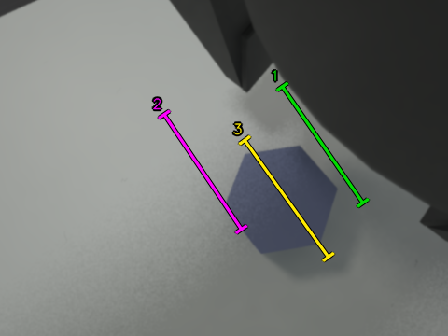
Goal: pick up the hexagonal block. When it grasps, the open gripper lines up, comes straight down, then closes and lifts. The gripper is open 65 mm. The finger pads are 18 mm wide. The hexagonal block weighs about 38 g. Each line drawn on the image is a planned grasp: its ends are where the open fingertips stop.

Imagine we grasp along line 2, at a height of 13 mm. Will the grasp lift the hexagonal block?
No
